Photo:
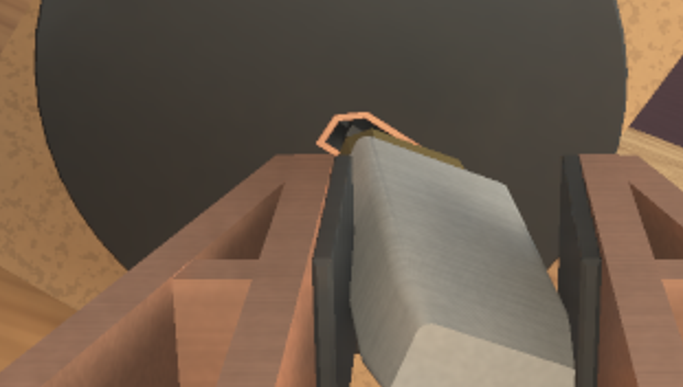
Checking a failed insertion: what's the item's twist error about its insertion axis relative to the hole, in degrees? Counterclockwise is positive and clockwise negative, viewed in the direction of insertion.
10°
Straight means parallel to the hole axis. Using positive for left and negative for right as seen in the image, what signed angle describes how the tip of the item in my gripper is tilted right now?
9°
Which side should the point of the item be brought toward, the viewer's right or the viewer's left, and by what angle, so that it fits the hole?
The viewer's right, 9°
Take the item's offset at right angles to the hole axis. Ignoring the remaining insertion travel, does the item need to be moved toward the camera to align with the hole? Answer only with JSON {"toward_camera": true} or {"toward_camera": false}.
{"toward_camera": false}
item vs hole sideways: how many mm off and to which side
2 mm, right
